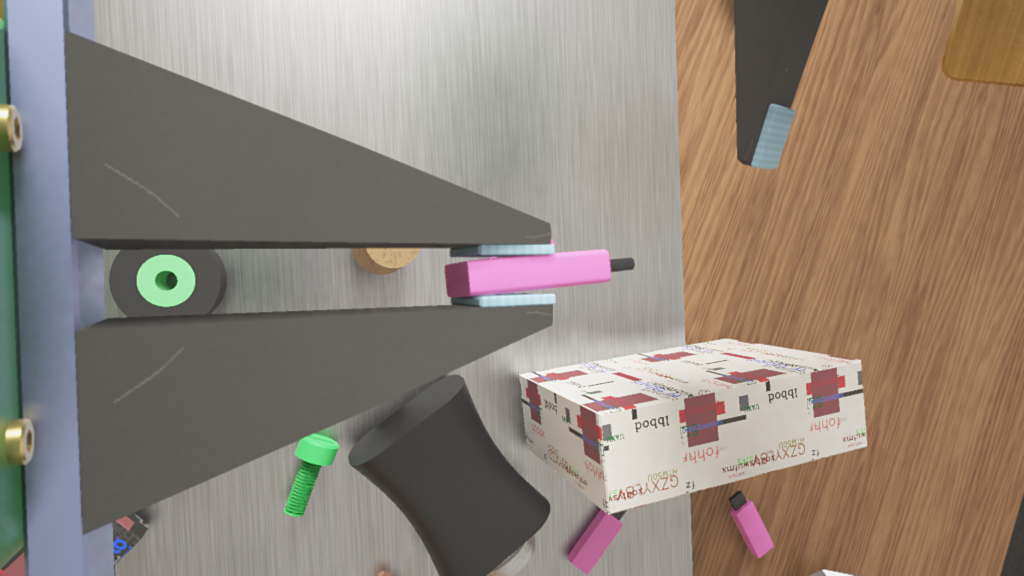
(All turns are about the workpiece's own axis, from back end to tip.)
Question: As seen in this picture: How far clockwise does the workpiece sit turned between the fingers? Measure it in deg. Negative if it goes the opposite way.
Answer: -2
